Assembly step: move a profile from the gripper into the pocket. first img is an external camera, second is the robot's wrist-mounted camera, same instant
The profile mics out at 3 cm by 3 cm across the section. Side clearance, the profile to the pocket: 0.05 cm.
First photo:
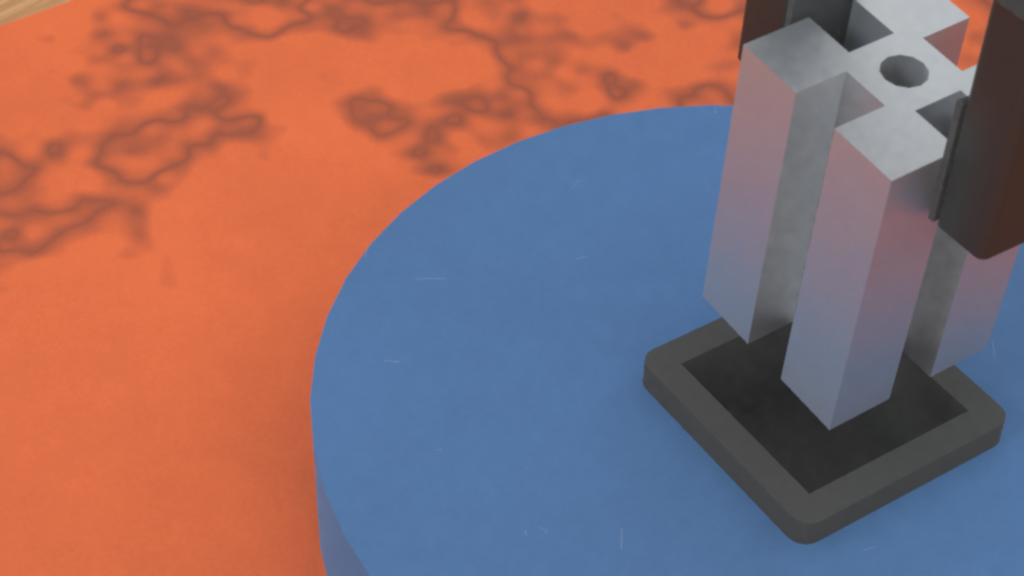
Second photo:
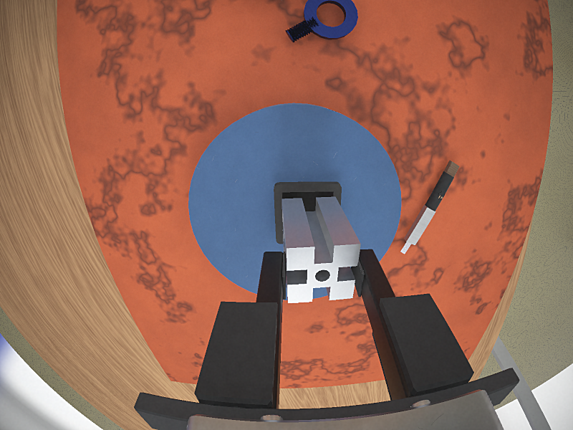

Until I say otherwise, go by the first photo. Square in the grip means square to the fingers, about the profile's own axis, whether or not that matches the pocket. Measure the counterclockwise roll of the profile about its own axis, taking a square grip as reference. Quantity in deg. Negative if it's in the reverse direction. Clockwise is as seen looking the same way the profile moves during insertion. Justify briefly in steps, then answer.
Across its tip, its midline runs from (780, 258) to (909, 387)
Square in the fingers, that would run from (780, 258) to (909, 387)
So it's rolled about 0°
=> 0

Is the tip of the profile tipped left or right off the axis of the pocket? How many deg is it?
2° left

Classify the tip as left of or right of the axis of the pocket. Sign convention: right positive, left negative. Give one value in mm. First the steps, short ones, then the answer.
Tip at (843, 321), pocket at (823, 386)
Gap along the axis ≈ 12.7 mm
Pushed straight in, it lands at (832, 380)
Its miss has a component of 7.6 px right
Scale that way ≈ 6.63 px/mm
Offset = 7.6 / 6.63 = 1.1 mm
=> 1.1

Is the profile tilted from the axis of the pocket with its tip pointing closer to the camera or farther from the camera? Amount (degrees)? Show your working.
If it were straight, the profile would be seen about 47° from end-on
It's seen about 43° from end-on
Its rear end leans 47 - 43 = 4° closer to the camera, so its tip points farther from the camera
=> 4° farther

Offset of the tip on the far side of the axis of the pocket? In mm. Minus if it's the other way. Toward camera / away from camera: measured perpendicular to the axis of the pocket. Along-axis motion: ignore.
1.7

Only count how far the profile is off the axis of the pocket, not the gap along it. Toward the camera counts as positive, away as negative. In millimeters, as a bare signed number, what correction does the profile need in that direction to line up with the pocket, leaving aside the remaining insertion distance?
1.7
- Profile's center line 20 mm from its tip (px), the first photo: (866, 227)
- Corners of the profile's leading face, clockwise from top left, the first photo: (702, 296), (856, 222), (986, 347), (829, 430)
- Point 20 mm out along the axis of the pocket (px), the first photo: (841, 291)
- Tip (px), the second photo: (308, 221)
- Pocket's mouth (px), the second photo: (307, 215)
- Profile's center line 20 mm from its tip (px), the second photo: (313, 240)
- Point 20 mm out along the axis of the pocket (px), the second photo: (309, 230)
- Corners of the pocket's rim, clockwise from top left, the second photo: (281, 192), (333, 191), (331, 236), (283, 237)
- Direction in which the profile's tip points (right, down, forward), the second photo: [-0.05, -0.44, 0.89]
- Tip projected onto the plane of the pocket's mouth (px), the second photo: (307, 212)
